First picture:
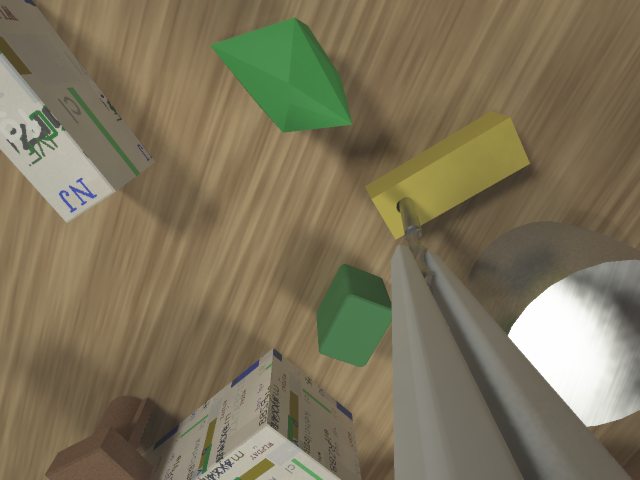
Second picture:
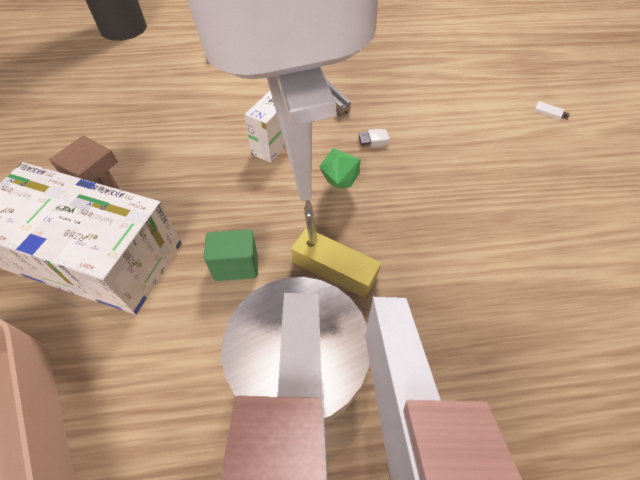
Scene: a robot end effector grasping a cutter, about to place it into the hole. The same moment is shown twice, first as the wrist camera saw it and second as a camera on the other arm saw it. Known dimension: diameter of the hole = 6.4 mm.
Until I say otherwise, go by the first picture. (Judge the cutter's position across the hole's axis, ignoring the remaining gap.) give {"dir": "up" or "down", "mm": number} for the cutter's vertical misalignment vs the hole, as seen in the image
{"dir": "up", "mm": 1.8}
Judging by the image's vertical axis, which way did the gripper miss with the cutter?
Up
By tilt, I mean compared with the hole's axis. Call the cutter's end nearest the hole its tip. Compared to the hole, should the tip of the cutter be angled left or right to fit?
Left.
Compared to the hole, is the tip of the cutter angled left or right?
Right.
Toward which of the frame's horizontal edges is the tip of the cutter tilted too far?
Toward the top edge
